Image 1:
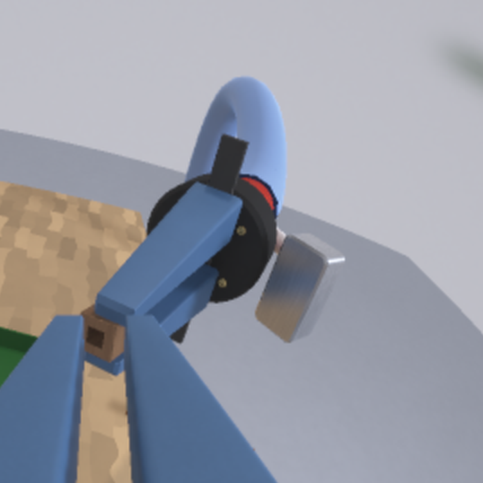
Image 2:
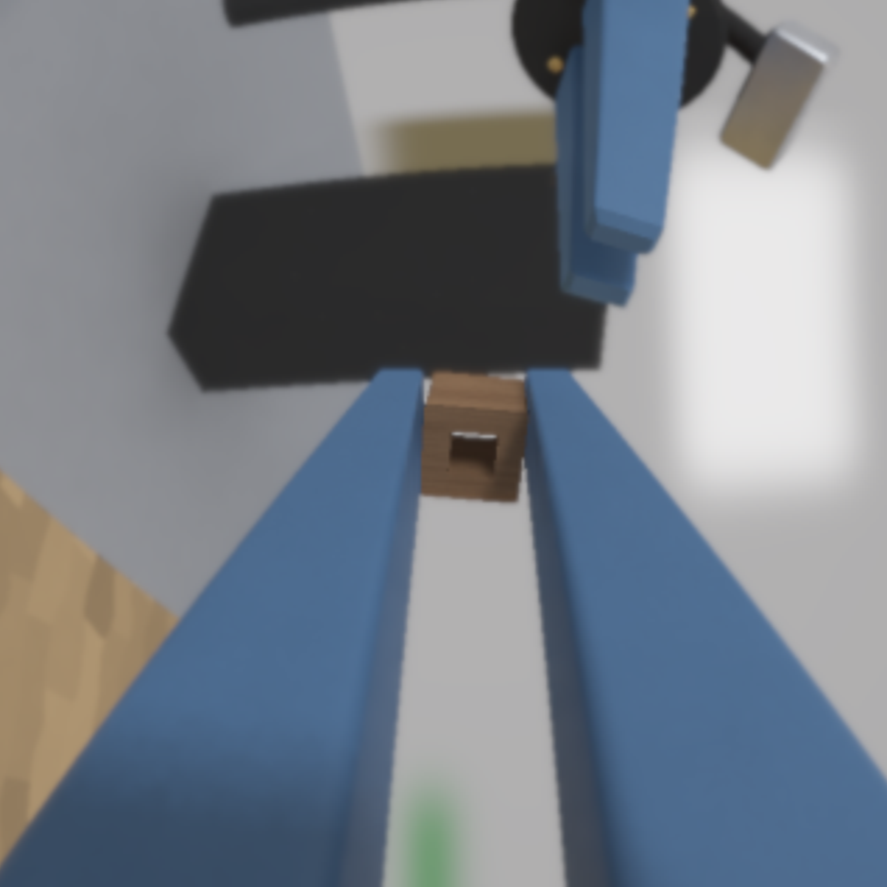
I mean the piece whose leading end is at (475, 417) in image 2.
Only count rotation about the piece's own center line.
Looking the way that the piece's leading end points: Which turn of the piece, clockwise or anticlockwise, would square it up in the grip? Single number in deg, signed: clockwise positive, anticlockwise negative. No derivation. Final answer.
-4.5
